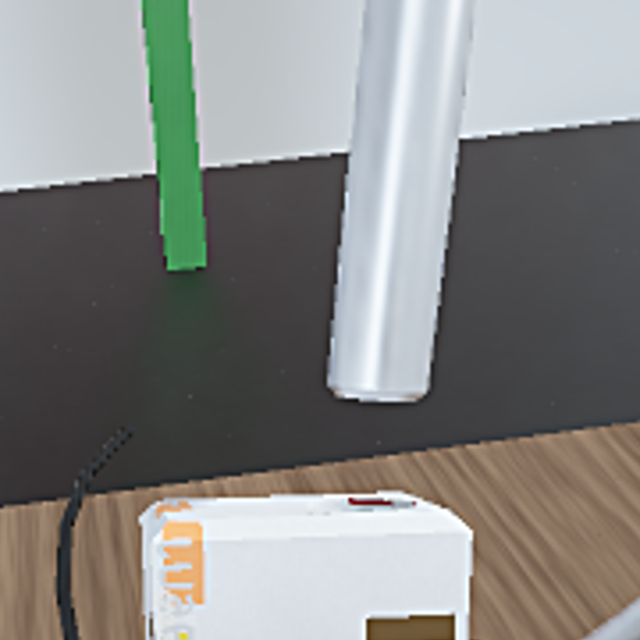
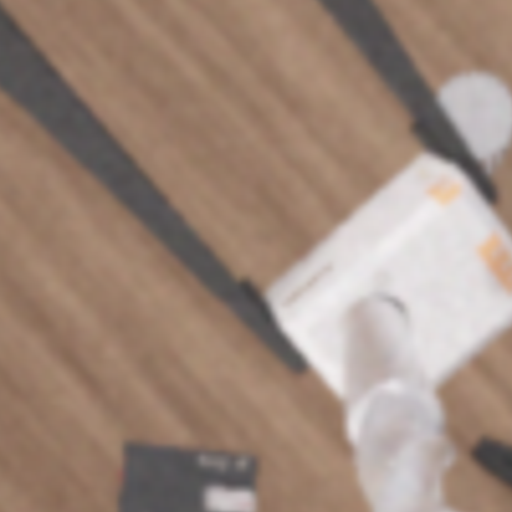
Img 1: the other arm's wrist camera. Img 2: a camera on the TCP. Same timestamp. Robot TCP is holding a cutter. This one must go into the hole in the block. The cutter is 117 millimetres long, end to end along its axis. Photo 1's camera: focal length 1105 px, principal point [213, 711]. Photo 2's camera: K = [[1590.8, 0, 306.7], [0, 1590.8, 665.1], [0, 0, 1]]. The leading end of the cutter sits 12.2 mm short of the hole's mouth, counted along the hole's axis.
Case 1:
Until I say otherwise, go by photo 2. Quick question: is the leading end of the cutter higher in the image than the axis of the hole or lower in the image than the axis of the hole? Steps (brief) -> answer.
Leading end at [370, 333], hole at [377, 336]
Gap along the axis ≈ 12.2 mm
Pushed straight in, it lands at [357, 317]
Its miss has a component of 19.8 px up in the image
Scale that way ≈ 6.43 px/mm
Offset = 19.8 / 6.43 = 3.1 mm
Answer: higher

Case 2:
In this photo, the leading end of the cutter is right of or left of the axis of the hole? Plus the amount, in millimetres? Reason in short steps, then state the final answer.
Leading end at [370, 333], hole at [377, 336]
Gap along the axis ≈ 12.2 mm
Pushed straight in, it lands at [357, 317]
Its miss has a component of 20.2 px left
Scale that way ≈ 6.34 px/mm
Offset = 20.2 / 6.34 = 3.2 mm
Answer: left, 3.2 mm

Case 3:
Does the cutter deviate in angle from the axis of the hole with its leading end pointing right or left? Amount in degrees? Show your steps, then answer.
Leading end at [370, 333]
50 mm back along its center line: [396, 424]
If it were straight, that would be at [437, 420]
The difference has a component of 40.7 px left
At about 8.23 px/mm, that's 40.7 / 8.23 = 4.9 mm
Its back end leans asin(4.9 / 50) = 6° that way, so its leading end points right
Answer: right, 6°
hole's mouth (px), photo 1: [360, 504]
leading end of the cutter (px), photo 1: [375, 397]
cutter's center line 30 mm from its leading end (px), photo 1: [409, 94]
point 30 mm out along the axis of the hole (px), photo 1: [365, 229]
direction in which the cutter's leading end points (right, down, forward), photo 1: [-0.07, 0.94, 0.34]
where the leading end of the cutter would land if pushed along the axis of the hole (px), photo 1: [373, 508]
